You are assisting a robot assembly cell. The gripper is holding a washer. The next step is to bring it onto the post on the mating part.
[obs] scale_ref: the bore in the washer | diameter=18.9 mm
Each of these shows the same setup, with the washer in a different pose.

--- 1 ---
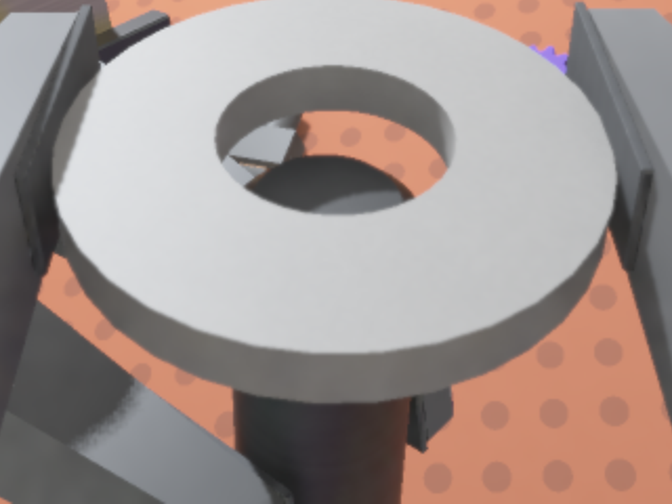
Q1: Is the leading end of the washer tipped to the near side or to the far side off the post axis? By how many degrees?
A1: 0°
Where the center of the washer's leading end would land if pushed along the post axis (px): [333, 197]

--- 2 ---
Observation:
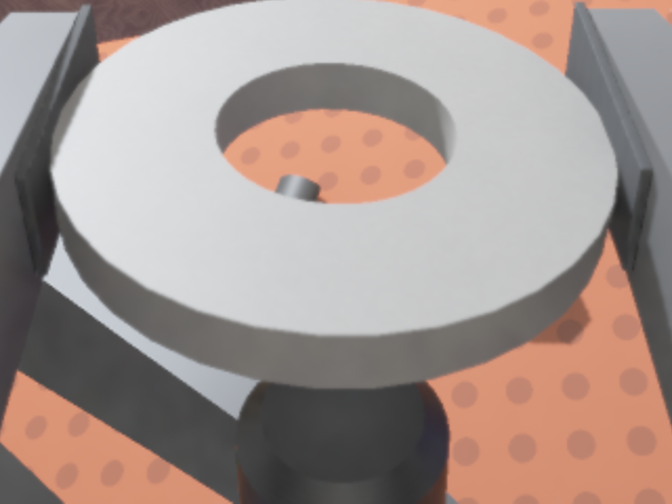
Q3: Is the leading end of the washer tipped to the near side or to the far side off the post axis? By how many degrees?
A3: 0°
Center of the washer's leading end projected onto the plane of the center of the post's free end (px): [334, 295]

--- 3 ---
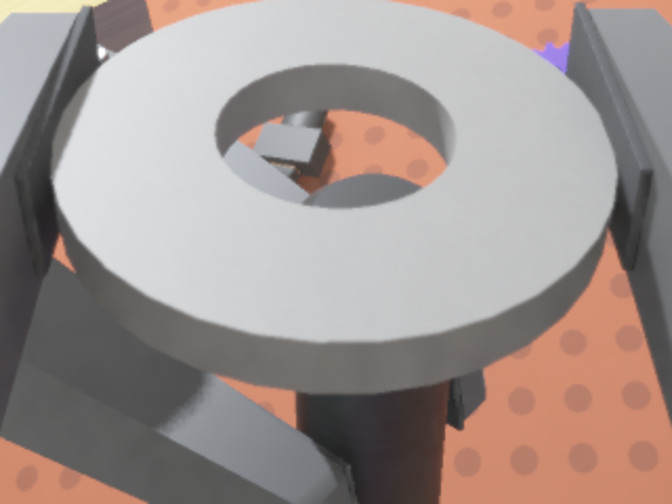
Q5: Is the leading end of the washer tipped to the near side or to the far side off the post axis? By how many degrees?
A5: Near side, 2°
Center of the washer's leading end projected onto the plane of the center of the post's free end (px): [334, 291]

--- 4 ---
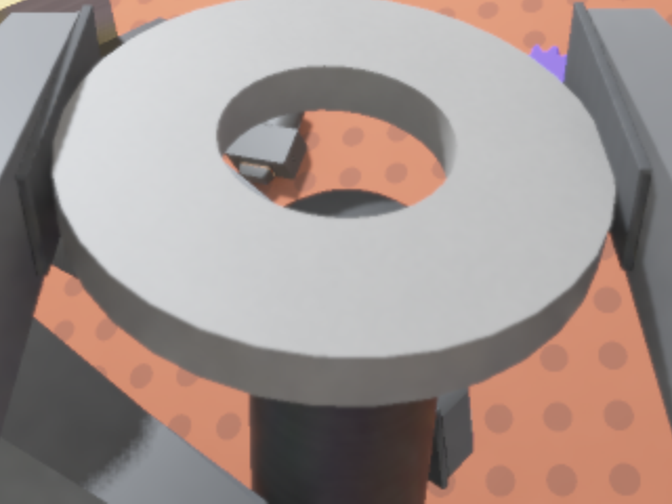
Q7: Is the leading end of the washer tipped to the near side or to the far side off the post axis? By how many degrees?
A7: 0°
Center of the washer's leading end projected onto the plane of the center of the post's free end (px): [332, 202]

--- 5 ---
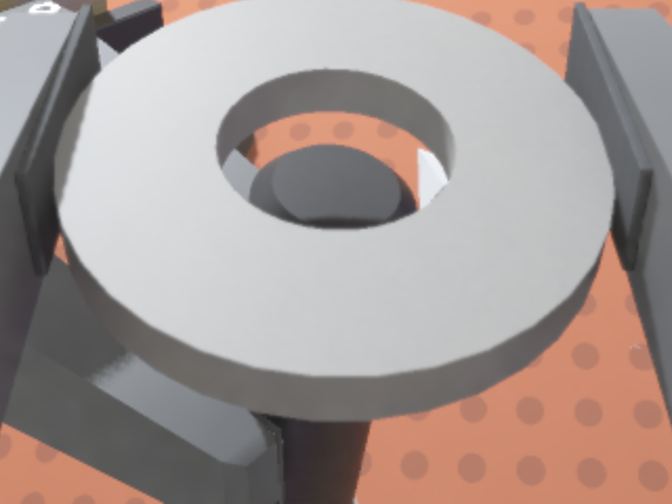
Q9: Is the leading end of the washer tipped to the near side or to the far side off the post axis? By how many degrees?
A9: Far side, 4°
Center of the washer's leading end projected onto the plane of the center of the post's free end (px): [319, 272]

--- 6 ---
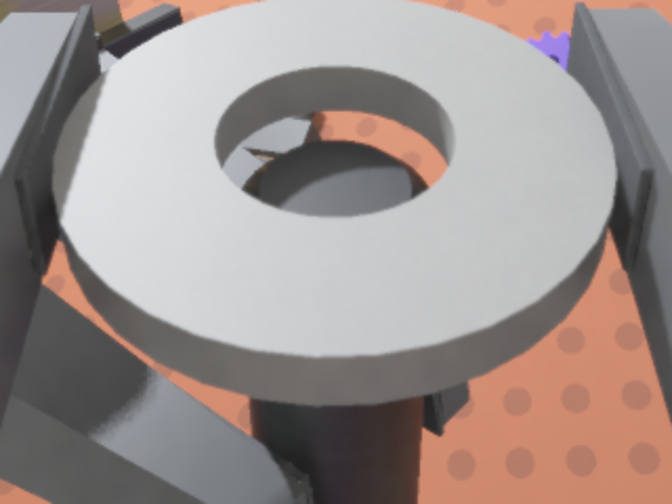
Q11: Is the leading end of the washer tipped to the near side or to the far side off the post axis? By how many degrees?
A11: 0°
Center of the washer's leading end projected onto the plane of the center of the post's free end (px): [335, 187]

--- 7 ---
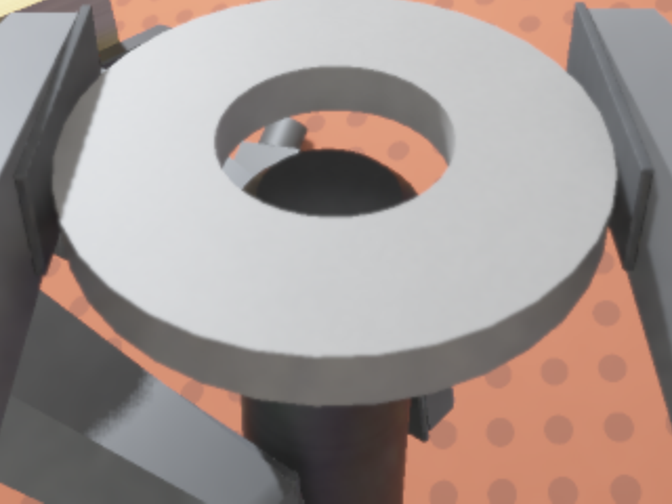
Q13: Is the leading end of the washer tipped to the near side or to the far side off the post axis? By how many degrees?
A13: Far side, 2°
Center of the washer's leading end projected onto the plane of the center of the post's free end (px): [334, 216]
